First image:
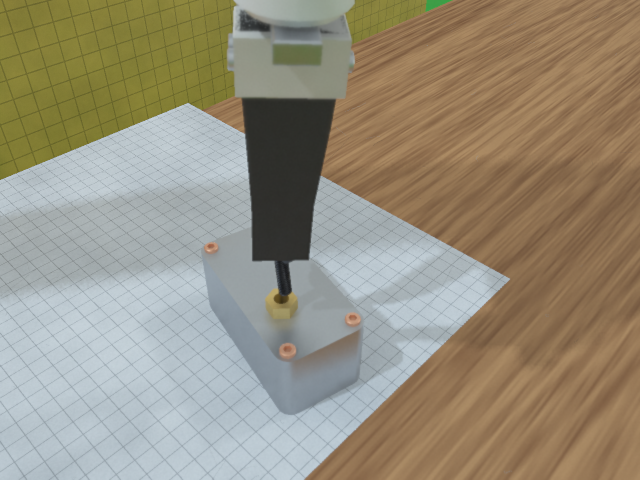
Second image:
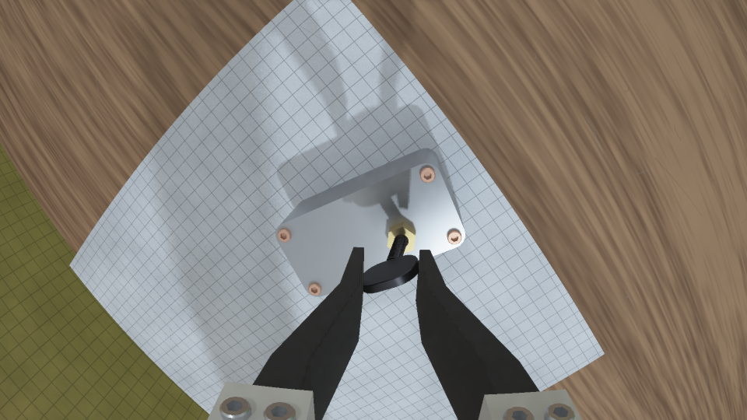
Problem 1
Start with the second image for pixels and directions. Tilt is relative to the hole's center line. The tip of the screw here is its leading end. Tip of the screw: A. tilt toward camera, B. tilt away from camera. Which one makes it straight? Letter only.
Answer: B
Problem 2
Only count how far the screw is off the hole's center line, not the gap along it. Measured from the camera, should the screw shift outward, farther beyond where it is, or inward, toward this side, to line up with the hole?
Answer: Outward
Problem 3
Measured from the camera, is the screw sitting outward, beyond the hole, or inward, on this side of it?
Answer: Inward
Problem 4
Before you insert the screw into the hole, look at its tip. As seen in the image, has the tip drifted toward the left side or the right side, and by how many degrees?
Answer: The right side, 5 degrees
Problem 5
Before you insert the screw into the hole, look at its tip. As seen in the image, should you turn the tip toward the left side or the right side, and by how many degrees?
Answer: The left side, 5 degrees
